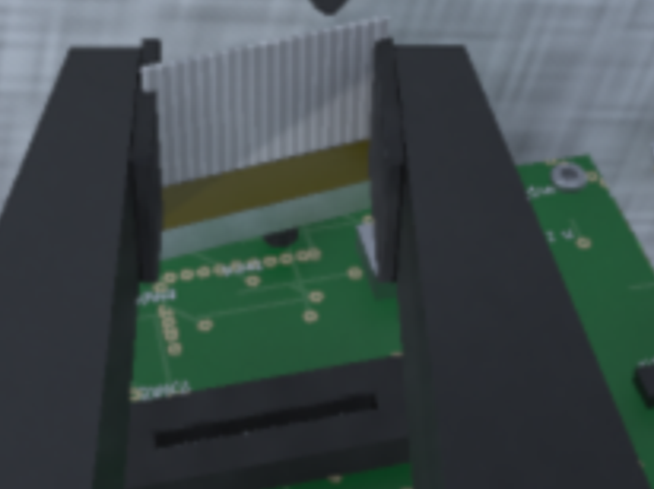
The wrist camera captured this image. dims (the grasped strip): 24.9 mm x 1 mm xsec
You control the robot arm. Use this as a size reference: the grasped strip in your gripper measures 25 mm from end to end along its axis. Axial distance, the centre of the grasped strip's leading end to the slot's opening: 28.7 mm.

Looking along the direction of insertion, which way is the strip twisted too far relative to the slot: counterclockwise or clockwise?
counterclockwise
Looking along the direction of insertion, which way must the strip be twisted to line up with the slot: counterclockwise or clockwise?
clockwise
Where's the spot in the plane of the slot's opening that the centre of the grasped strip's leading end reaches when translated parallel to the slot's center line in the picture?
[269, 405]
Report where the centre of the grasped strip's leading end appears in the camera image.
[268, 229]
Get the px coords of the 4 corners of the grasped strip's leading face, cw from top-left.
[154, 254], [375, 200], [379, 206], [157, 261]
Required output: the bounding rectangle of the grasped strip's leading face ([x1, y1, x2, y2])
[154, 200, 379, 261]
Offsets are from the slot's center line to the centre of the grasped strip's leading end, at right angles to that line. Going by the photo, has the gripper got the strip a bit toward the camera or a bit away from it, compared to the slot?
A bit away from the camera, 2.0 mm.
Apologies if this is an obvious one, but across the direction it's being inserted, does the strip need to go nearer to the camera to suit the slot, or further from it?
nearer
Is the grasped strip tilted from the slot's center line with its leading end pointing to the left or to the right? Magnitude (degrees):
0°
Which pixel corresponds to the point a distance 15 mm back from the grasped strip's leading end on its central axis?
[268, 121]
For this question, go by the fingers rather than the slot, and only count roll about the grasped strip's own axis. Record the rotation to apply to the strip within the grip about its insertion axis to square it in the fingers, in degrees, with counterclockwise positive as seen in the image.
-19°
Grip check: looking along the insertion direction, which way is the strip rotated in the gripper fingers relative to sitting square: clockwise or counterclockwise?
Counterclockwise
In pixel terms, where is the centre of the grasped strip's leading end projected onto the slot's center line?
[266, 243]
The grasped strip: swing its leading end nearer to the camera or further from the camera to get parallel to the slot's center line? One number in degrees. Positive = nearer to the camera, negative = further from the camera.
-1
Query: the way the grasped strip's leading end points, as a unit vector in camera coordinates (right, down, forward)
[0.00, 0.81, 0.59]
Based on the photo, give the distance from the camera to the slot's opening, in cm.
18.6 cm
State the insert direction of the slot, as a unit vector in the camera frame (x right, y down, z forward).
[0.00, 0.80, 0.60]
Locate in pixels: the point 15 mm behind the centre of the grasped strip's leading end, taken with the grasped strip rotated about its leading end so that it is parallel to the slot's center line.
[268, 122]
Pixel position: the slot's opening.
[267, 419]
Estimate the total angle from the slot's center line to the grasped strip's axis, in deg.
1
